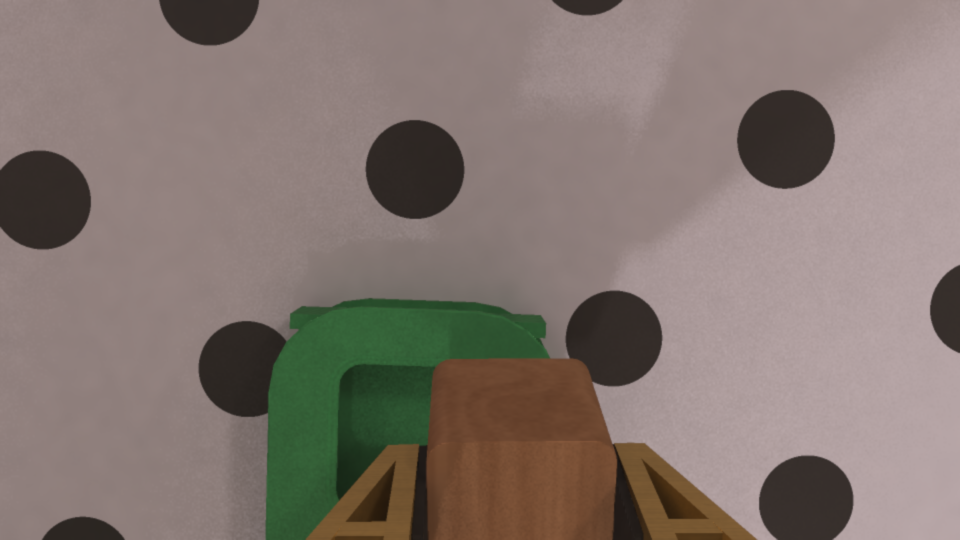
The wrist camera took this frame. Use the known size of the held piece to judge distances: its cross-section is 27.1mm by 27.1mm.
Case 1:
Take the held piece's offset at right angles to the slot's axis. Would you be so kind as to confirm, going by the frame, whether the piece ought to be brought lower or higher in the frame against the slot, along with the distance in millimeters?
Lower, 7.0 mm
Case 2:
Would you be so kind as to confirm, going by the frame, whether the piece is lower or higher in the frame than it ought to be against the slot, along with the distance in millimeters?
Higher, 7.0 mm
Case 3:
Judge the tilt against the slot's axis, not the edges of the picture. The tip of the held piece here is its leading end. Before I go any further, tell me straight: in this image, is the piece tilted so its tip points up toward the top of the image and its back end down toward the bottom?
Yes
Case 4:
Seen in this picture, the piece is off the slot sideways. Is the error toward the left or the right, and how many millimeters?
Toward the right, 18.2 mm
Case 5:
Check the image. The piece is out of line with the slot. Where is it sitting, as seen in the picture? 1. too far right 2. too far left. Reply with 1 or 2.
1
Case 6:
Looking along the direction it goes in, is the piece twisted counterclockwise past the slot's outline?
Yes.
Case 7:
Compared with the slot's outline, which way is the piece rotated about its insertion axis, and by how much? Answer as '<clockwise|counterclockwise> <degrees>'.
counterclockwise 2
